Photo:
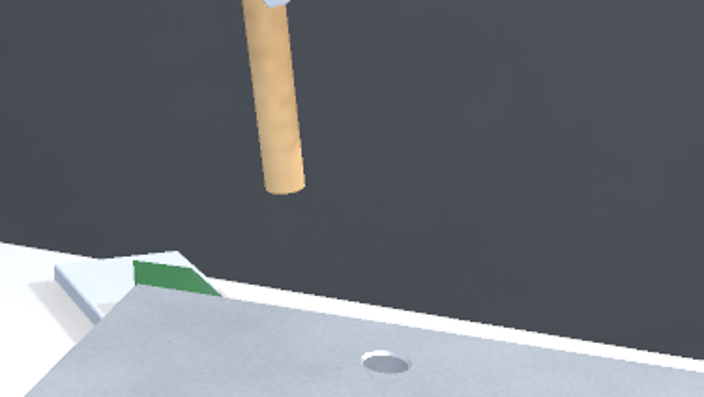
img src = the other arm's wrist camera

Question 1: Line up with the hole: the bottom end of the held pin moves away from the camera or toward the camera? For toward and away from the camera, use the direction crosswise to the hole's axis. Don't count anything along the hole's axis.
away

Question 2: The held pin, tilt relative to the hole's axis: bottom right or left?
right

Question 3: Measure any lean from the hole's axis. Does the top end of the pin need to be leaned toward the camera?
No

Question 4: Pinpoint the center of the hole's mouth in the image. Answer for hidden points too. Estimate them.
[386, 362]

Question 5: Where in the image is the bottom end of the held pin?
[285, 186]

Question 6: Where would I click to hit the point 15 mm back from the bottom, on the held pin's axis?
[273, 86]

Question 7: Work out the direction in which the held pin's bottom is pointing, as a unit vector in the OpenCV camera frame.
[0.07, 0.85, 0.52]

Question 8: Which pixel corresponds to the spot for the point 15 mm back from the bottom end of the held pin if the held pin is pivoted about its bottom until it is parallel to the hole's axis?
[290, 85]

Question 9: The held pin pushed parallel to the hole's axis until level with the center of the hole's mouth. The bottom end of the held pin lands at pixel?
[276, 357]
